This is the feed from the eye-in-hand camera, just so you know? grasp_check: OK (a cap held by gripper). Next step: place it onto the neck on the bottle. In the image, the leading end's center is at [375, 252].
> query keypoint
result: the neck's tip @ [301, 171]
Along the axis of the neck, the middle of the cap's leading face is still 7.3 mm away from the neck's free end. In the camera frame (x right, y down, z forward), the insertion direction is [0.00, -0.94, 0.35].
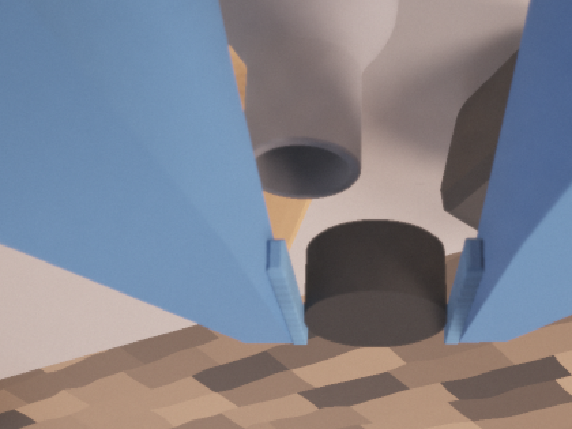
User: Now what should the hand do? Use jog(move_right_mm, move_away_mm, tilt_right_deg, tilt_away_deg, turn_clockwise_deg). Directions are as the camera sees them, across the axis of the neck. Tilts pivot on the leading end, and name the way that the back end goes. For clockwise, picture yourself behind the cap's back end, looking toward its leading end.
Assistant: jog(-10.9, -10.9, 0, 2, 0)

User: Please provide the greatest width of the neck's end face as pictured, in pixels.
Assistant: 120 px

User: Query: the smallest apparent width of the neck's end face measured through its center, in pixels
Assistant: 61 px

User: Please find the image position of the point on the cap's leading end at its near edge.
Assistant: [378, 217]

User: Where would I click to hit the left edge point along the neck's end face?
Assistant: [241, 170]

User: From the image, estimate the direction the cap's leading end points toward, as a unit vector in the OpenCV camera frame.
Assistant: [0.00, -0.92, 0.39]
